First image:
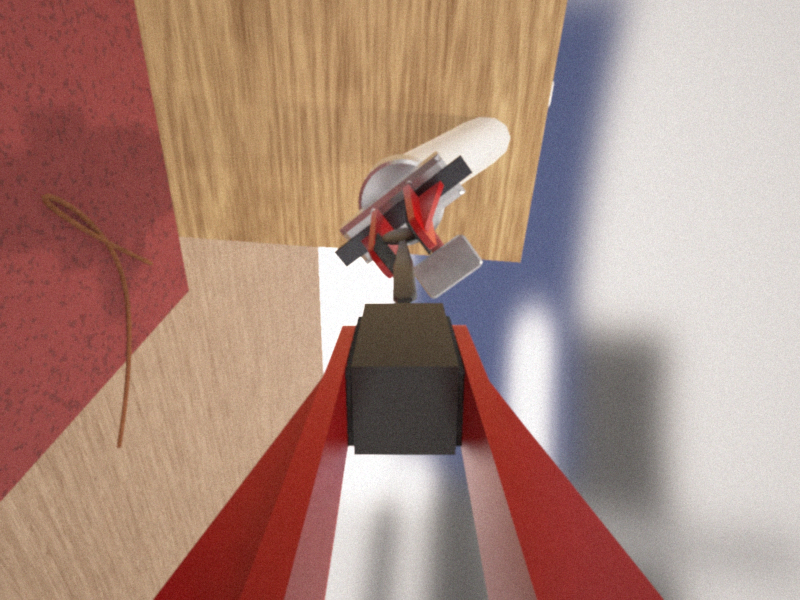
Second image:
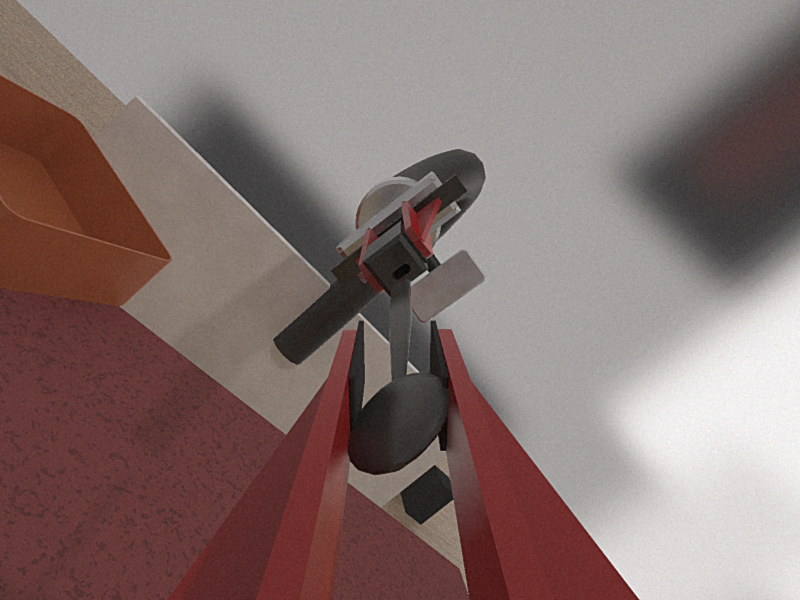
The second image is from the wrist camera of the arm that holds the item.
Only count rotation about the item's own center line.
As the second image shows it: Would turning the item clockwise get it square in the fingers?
Yes
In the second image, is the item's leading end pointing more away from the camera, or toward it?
Away
